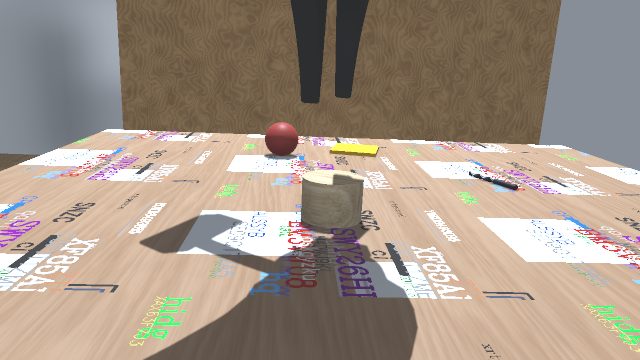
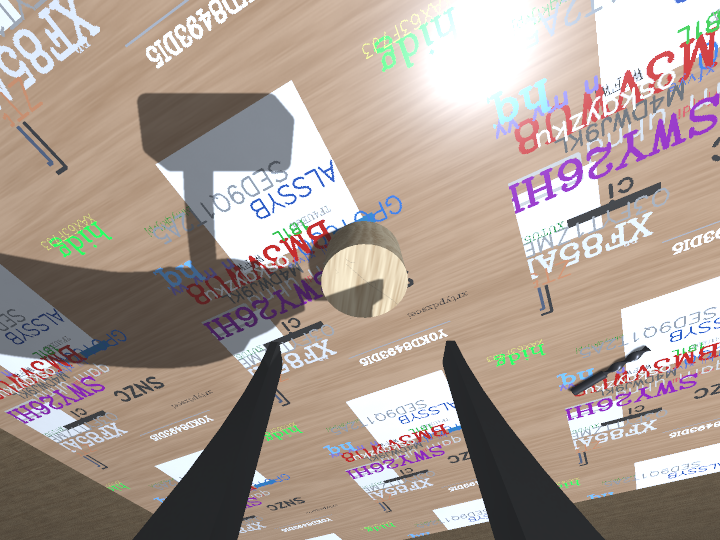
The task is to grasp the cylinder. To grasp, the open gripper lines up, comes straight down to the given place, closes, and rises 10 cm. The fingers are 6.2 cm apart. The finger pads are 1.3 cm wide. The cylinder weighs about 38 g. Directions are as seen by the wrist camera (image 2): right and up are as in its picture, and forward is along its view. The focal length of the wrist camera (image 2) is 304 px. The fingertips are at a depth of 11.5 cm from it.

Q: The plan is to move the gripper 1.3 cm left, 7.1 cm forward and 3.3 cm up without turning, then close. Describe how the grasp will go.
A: A finger hits the cylinder on the way in.

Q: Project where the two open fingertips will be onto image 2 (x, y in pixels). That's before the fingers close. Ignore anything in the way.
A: [289, 267] and [390, 267]

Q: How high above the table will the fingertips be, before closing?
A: 1.6 cm

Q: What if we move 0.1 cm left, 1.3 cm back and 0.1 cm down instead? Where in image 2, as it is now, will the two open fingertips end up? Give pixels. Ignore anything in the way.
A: [266, 366] and [450, 365]

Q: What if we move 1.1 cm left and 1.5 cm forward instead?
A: [263, 342] and [408, 341]

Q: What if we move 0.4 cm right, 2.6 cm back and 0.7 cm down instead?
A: [271, 402] and [482, 400]

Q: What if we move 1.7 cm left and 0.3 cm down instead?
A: [237, 360] and [400, 359]

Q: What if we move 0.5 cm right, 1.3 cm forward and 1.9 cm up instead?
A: [301, 299] and [448, 298]

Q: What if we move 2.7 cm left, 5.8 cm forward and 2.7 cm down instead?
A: [259, 371] and [368, 370]

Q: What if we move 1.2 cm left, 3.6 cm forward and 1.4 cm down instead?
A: [274, 360] and [399, 359]

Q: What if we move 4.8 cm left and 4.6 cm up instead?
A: [154, 229] and [317, 228]
